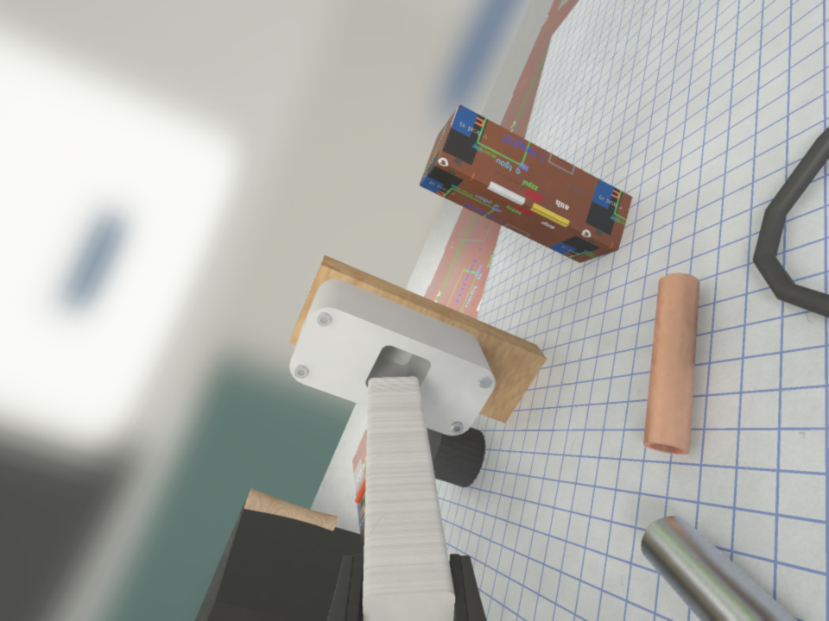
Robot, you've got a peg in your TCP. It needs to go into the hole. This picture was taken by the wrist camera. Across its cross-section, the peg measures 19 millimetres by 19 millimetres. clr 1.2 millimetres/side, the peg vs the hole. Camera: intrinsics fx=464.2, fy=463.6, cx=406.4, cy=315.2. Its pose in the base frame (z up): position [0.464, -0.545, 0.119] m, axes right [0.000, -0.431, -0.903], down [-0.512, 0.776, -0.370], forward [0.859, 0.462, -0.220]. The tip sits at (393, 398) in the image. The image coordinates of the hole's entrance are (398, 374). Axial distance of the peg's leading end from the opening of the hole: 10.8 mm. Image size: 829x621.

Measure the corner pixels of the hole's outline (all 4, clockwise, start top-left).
(384, 342), (433, 362), (410, 403), (362, 386)
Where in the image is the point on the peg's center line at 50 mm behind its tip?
(400, 496)
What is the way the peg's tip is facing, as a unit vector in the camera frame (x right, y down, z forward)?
[-0.06, -0.39, 0.92]
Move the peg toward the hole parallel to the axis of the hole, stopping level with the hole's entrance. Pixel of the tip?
(392, 383)
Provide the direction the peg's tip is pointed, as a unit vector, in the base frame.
[0.99, 0.15, 0.00]
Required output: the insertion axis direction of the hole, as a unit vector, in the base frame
[0.99, 0.15, 0.00]
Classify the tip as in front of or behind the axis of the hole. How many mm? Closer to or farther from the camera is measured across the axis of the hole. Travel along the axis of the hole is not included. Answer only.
behind, 4.2 mm
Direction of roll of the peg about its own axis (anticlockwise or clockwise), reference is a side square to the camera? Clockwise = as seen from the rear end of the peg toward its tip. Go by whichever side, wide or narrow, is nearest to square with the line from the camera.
clockwise
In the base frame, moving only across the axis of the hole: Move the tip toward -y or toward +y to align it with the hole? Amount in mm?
-y, 4.8 mm
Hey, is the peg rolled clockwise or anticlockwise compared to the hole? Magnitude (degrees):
anticlockwise, 25°
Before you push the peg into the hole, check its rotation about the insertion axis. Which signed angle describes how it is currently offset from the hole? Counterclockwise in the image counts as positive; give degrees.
+25°
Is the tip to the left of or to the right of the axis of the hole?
left
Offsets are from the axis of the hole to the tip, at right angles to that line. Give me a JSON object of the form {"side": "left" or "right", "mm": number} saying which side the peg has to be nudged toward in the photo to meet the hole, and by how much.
{"side": "right", "mm": 2.4}
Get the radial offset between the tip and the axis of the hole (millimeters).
4.9 mm
